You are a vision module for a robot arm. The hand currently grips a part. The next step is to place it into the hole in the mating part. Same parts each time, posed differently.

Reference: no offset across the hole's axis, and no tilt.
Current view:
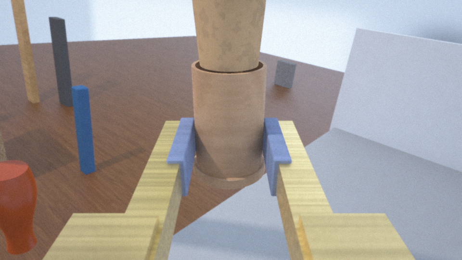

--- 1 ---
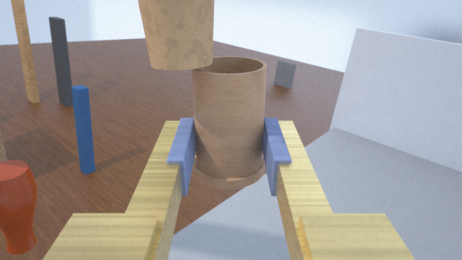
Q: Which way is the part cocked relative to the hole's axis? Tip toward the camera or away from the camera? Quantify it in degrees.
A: 3° toward

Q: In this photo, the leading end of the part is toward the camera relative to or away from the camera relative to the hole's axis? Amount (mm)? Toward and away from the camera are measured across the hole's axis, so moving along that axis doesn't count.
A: 2.5 mm toward

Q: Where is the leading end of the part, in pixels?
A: (182, 64)

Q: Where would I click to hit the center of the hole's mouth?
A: (229, 64)

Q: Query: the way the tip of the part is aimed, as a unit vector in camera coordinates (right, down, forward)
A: [0.03, 0.92, 0.38]

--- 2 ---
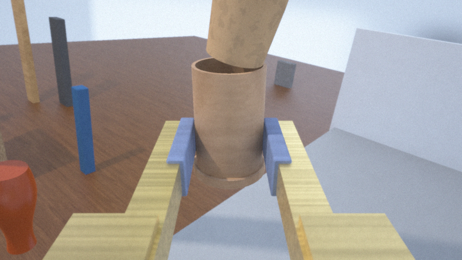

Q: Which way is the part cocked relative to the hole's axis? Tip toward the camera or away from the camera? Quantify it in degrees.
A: 6° away

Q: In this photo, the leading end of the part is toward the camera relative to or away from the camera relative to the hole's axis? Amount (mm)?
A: 0.9 mm away

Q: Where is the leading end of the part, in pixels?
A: (235, 56)

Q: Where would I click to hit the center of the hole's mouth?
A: (229, 64)

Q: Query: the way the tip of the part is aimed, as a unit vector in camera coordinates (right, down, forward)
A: [-0.24, 0.83, 0.51]
